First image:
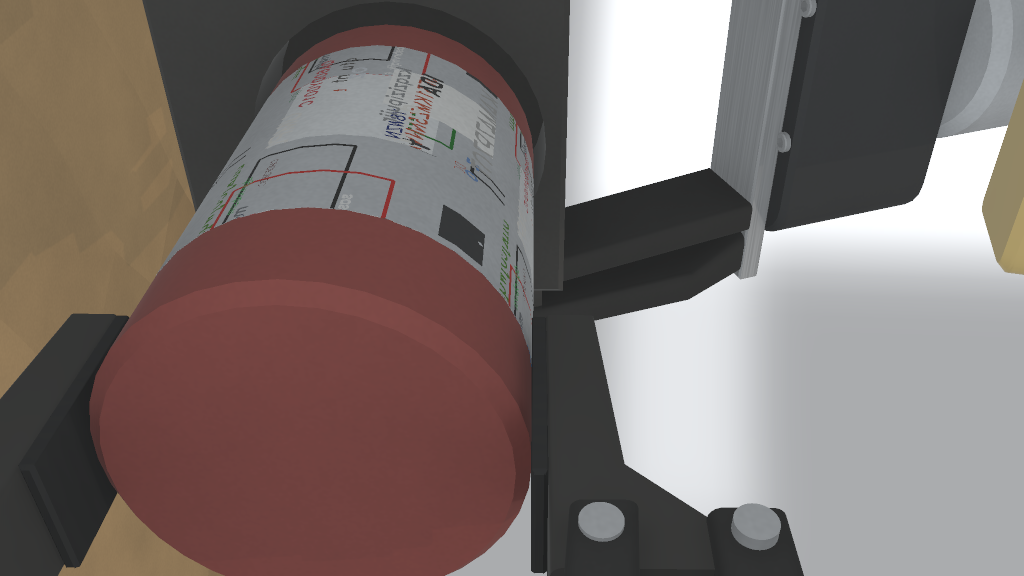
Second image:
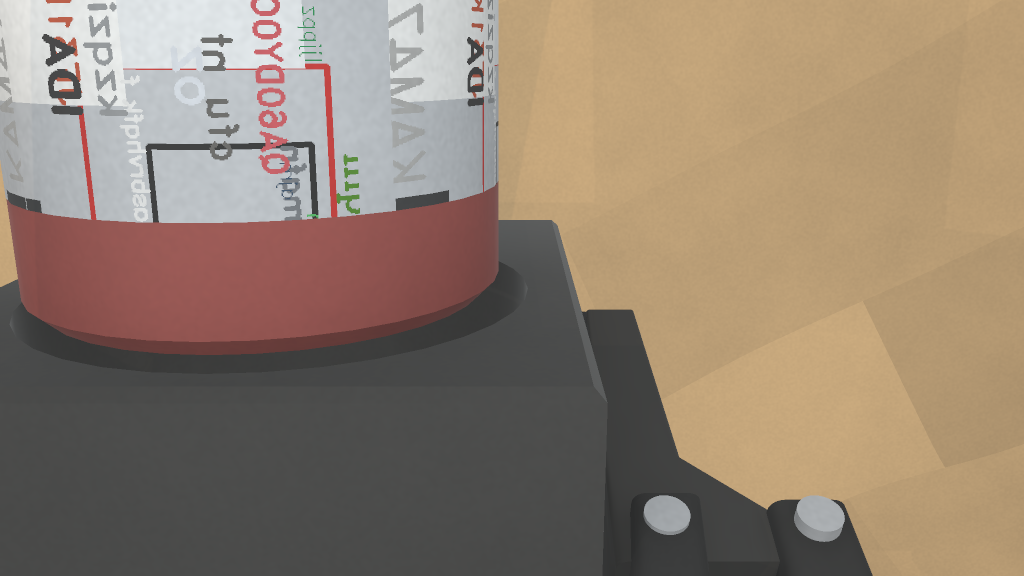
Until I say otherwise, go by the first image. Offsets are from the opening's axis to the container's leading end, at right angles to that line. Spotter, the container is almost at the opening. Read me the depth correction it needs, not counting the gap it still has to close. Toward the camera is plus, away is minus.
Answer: +1.2 mm
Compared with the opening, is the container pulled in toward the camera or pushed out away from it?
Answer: Pushed out
